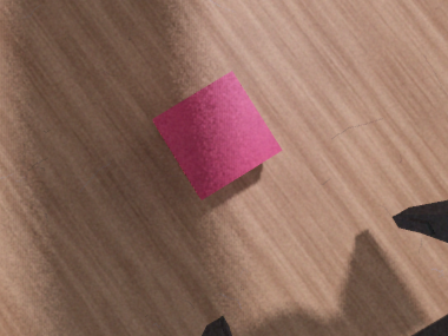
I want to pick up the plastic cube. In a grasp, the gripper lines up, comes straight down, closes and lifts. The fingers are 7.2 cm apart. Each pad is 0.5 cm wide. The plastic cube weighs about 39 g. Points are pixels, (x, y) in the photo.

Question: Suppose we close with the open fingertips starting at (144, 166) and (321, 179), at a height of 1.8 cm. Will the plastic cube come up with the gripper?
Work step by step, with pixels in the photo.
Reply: Way in: clear.
The fingers overlap it by 1.7 cm from their tips.
They meet a corner or a slope.
That's too steep for friction to hold.
Answer: No.
